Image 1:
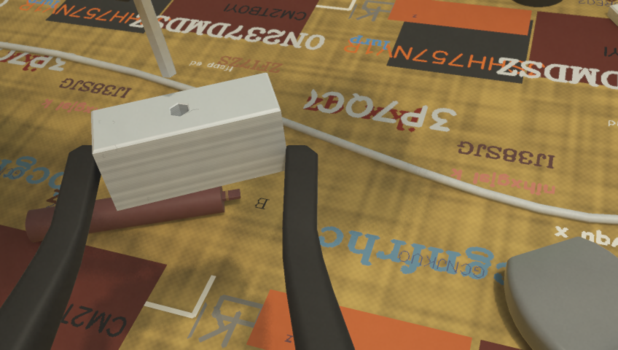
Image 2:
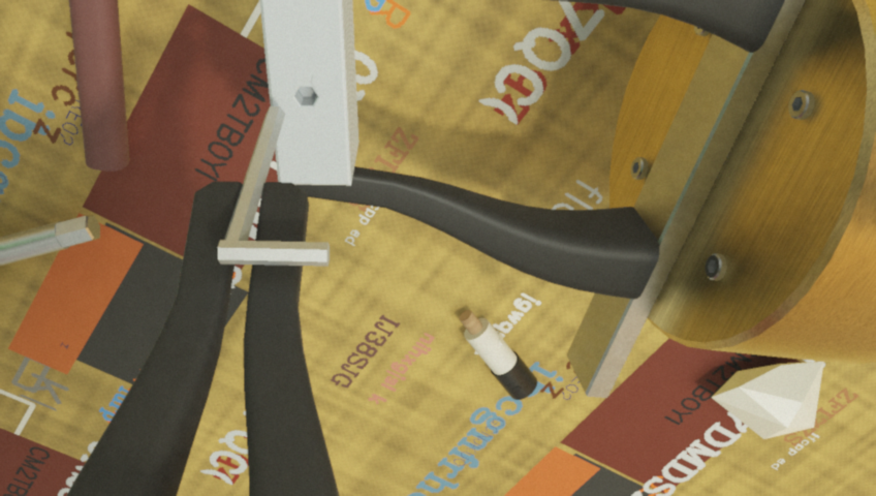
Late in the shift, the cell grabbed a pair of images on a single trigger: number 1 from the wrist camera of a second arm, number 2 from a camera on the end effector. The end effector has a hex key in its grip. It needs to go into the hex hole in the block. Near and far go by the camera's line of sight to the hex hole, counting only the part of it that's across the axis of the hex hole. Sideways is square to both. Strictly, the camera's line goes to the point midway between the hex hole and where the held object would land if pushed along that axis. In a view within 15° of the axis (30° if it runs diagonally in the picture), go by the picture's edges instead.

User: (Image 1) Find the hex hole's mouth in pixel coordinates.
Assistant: (179, 109)
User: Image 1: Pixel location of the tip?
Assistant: (169, 73)
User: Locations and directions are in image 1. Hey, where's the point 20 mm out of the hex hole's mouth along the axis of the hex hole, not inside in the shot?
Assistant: (152, 17)
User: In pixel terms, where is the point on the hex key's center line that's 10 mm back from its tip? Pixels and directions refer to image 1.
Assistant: (152, 28)
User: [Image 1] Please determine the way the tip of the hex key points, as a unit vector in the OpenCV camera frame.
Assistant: [0.15, 0.69, 0.71]
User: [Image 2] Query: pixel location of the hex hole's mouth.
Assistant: (305, 96)
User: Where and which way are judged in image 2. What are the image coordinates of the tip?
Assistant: (276, 113)
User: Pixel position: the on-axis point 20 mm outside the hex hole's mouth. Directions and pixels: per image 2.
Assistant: (287, 158)
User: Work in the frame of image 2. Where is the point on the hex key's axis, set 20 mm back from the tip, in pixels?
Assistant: (253, 186)
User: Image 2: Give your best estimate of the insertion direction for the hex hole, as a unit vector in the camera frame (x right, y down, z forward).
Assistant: [0.01, -0.57, 0.82]
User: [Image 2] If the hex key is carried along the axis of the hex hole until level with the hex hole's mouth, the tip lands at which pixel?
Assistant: (281, 97)
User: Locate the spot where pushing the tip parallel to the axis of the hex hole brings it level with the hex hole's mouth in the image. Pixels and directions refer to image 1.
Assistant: (176, 97)
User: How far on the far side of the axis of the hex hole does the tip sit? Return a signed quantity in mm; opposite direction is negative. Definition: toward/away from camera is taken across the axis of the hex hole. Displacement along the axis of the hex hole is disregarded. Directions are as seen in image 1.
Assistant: 4
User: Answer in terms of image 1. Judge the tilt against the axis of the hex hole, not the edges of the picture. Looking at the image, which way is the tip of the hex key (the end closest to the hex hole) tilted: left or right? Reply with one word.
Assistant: right
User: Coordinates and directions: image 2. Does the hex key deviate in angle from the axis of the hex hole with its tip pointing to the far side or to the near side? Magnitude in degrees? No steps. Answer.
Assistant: 4° to the near side
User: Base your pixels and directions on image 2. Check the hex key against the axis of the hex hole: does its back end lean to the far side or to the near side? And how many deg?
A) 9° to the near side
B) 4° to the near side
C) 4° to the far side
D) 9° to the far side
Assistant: C
